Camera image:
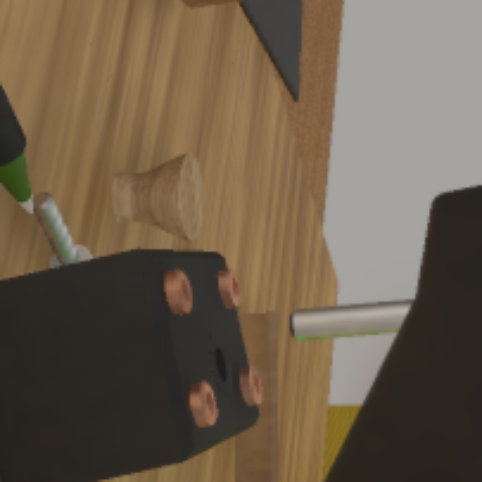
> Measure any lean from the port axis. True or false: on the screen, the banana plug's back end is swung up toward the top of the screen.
False
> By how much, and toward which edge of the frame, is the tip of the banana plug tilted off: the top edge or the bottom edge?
8° toward the top edge
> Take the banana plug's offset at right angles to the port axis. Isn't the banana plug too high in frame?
Yes
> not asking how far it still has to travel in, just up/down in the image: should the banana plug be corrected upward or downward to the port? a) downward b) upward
a
